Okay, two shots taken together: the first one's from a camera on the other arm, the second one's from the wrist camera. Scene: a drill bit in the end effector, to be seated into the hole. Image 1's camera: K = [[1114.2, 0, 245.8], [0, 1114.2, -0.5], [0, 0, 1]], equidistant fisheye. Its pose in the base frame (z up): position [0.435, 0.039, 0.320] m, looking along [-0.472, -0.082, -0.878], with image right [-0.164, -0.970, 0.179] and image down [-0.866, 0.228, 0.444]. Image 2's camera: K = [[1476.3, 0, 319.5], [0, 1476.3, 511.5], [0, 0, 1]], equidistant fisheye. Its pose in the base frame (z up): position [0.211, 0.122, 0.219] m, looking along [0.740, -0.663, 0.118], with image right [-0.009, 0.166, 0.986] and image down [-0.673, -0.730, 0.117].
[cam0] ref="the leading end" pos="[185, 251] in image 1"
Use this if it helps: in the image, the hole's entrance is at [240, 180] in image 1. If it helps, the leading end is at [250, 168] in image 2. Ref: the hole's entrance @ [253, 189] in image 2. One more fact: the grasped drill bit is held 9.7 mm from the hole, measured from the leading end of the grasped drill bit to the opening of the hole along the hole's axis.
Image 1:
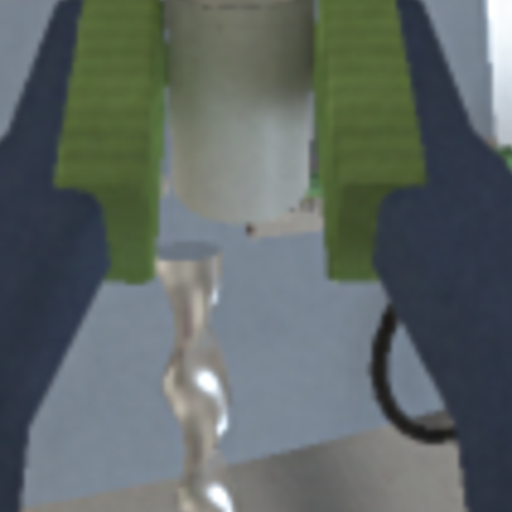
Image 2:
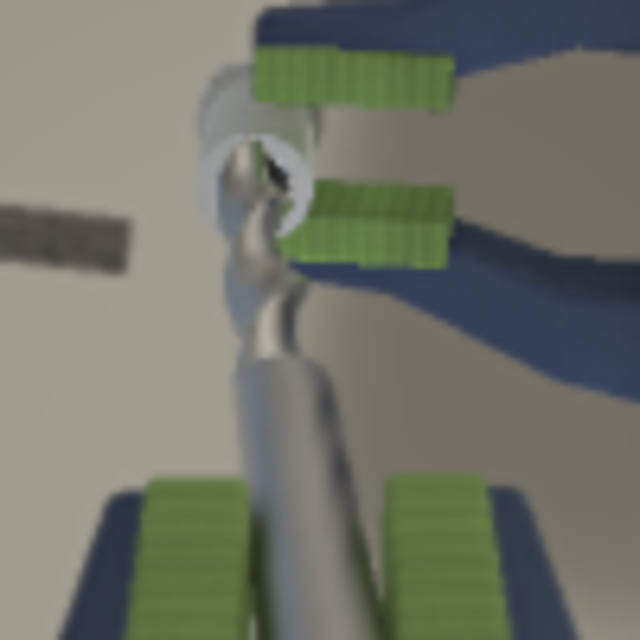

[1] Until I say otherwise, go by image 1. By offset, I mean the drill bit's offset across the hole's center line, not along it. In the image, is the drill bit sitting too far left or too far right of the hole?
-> Left
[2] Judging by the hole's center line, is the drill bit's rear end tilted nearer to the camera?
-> yes
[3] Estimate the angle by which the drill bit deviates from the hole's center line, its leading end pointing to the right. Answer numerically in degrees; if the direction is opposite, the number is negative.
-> -1
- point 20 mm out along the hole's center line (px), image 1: [241, 316]
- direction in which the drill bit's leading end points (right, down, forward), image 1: [-0.03, -0.92, -0.40]
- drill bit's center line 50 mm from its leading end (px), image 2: [283, 387]
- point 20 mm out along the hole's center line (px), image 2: [247, 254]
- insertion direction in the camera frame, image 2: [-0.01, -0.54, 0.84]
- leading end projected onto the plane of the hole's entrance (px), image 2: [253, 141]
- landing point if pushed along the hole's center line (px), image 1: [181, 181]
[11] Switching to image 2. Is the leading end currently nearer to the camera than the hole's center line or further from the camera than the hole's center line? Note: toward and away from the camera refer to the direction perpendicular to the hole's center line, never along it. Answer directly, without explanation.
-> nearer
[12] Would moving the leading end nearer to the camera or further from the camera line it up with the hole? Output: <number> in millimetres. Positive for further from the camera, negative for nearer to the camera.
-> 6.1
